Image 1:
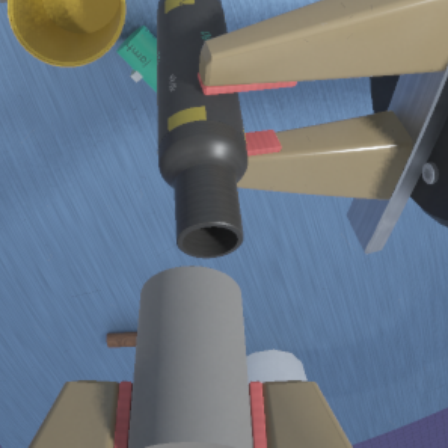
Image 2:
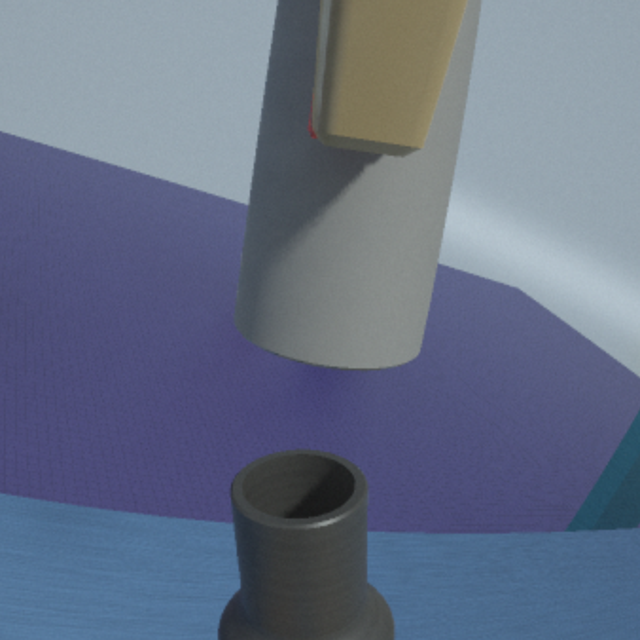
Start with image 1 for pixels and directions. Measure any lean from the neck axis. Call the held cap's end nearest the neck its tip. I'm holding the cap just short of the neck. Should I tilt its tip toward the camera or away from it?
Toward the camera.
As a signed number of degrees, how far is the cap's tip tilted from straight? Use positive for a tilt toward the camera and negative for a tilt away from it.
-11°
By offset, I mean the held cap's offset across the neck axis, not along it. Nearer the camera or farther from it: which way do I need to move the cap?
Farther from it.
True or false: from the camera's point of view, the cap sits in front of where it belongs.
True
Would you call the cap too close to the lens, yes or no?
Yes
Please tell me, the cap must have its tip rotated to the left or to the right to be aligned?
To the left.
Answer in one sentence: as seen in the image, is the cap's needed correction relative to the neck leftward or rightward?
Its needed correction is rightward.
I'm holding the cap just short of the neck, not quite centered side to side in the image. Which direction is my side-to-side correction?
Rightward.
